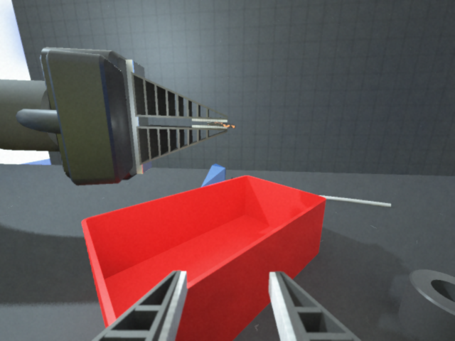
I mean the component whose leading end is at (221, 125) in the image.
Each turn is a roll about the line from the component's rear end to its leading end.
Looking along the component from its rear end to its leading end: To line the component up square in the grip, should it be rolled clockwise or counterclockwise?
Clockwise
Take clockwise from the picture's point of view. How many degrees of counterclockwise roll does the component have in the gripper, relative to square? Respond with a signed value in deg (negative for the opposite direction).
-5
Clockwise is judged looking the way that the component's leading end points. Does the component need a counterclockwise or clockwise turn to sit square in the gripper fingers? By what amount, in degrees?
Clockwise, 5°
